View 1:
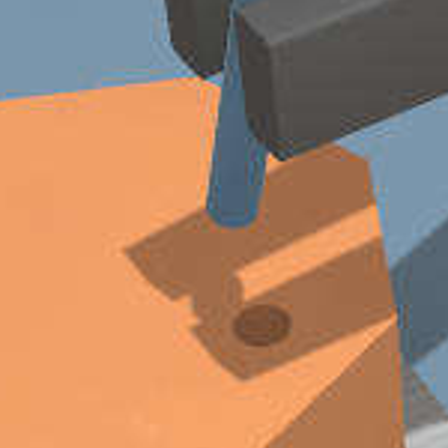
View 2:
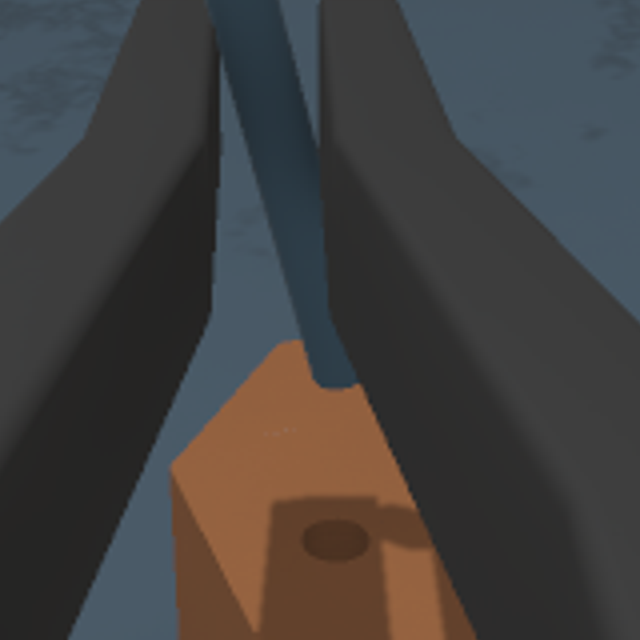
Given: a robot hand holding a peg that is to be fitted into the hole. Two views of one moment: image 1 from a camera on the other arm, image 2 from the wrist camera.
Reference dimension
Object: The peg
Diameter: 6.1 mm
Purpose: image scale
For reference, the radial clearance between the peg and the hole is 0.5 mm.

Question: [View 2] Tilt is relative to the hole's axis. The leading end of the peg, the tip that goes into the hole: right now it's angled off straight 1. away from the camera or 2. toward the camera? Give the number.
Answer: 1
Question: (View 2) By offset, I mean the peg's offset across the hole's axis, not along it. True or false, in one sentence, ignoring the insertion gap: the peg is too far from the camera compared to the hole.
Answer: True, it is too far from the camera.
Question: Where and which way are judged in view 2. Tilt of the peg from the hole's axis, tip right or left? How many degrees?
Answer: Right, 13°
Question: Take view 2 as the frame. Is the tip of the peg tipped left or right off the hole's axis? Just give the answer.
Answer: Right
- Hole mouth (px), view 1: (262, 325)
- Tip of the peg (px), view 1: (232, 206)
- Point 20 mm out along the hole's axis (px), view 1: (247, 203)
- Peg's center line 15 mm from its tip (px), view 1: (244, 122)
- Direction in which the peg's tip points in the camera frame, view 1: [-0.14, 0.52, 0.84]
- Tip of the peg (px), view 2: (342, 369)
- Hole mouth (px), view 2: (335, 540)
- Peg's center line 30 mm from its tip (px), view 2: (270, 104)
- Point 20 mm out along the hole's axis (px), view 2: (339, 380)
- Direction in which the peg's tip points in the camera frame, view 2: [0.23, 0.87, 0.44]
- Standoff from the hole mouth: 20.1 mm
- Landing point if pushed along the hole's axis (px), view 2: (338, 529)
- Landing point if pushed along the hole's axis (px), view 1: (248, 329)
